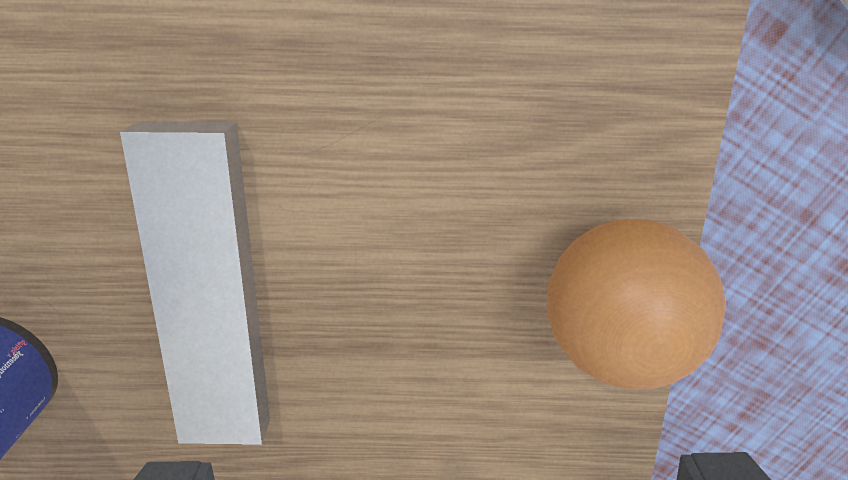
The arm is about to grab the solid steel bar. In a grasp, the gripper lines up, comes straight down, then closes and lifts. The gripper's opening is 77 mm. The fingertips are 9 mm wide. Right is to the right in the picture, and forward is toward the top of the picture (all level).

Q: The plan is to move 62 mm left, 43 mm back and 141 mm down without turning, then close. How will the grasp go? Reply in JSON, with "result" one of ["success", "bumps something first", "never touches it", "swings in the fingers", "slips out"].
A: {"result": "bumps something first"}

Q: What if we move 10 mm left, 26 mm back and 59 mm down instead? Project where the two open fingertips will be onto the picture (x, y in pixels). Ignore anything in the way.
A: (259, 391) and (547, 385)

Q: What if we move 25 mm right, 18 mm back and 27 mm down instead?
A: (380, 453) and (738, 447)
